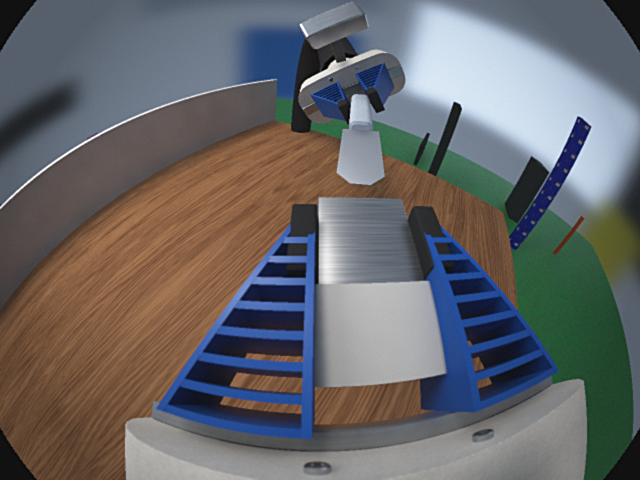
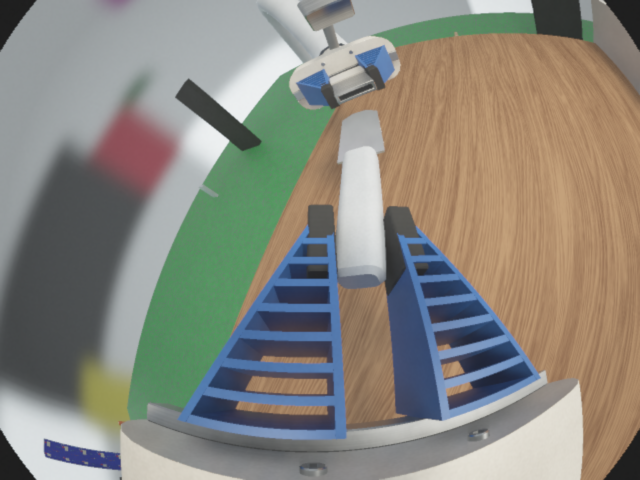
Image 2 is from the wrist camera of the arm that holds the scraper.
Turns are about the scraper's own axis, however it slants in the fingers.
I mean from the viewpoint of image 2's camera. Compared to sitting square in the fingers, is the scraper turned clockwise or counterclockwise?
Counterclockwise
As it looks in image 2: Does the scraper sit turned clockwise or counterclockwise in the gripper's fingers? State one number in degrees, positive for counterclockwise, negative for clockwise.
26.9
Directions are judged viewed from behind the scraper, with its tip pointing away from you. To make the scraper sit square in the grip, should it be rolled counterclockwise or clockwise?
Clockwise
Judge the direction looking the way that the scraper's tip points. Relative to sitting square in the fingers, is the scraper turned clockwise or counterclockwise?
Counterclockwise
